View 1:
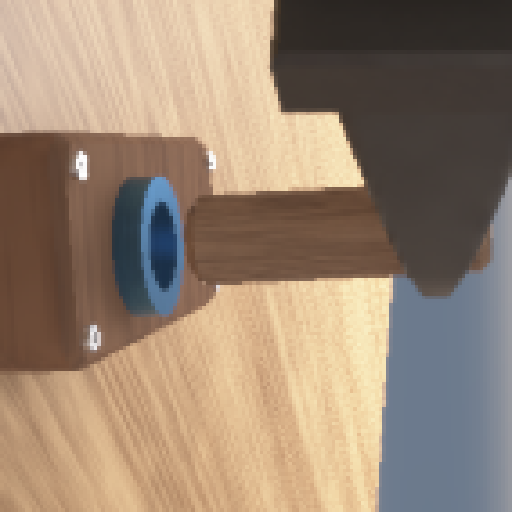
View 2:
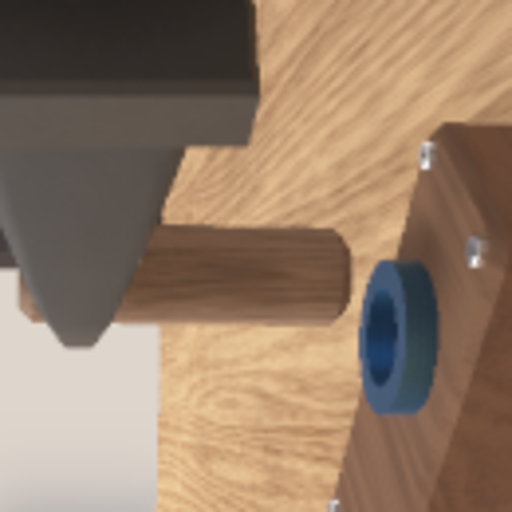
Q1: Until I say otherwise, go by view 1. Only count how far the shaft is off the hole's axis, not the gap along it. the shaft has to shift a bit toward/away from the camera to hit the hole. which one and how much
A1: away, 12.8 mm
